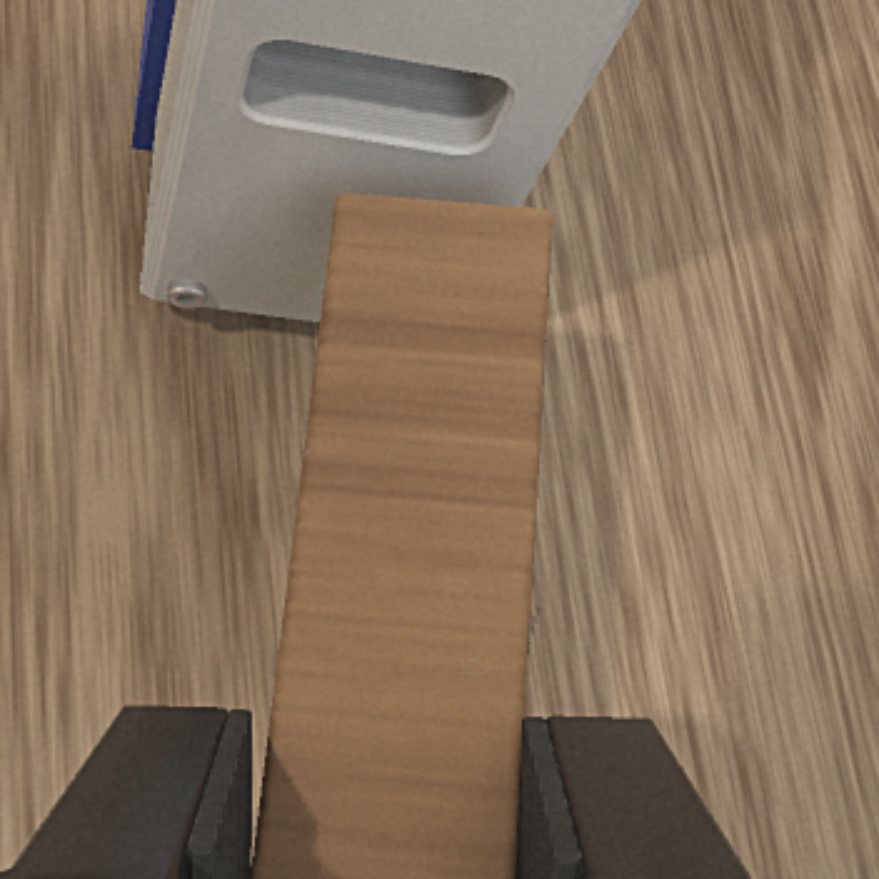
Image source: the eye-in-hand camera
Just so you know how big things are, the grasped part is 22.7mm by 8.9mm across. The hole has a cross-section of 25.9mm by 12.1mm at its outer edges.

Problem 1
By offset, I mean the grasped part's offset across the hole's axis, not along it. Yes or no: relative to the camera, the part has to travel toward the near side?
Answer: Yes
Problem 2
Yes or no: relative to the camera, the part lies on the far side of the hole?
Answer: Yes
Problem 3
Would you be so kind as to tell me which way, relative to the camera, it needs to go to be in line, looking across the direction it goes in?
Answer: Toward the camera
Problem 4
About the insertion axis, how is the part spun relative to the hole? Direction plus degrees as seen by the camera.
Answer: CCW 14°
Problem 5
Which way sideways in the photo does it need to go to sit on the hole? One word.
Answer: left
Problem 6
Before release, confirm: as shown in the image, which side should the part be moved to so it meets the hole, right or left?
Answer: Left
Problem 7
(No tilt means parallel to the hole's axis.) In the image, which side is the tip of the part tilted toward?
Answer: Right
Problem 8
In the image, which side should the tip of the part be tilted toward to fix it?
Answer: Left
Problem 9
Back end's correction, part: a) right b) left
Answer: a
